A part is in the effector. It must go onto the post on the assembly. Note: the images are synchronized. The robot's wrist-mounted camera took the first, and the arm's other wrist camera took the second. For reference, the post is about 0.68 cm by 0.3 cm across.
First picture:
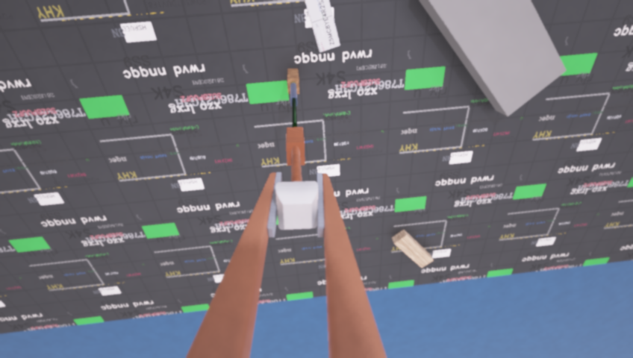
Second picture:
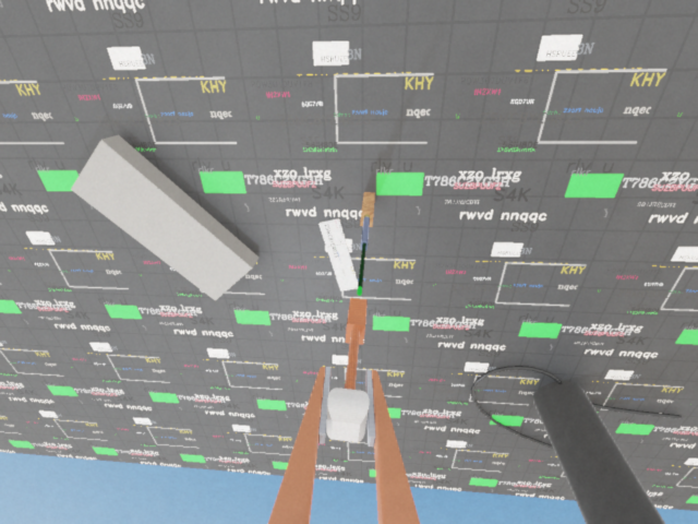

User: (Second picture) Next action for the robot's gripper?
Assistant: It's lined up and straight, so slide it straight on.
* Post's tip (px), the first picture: (294, 127)
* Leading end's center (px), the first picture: (295, 137)
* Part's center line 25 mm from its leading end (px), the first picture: (295, 157)
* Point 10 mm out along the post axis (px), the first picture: (295, 133)
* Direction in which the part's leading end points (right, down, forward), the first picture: [-0.08, -0.50, 0.86]
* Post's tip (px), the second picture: (359, 291)
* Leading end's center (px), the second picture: (357, 307)
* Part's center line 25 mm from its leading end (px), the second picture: (354, 339)
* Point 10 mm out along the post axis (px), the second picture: (358, 301)
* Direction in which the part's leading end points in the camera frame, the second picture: [0.09, -0.52, 0.85]
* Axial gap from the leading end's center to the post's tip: 16 mm
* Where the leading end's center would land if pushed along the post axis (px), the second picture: (359, 290)
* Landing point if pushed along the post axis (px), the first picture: (294, 128)
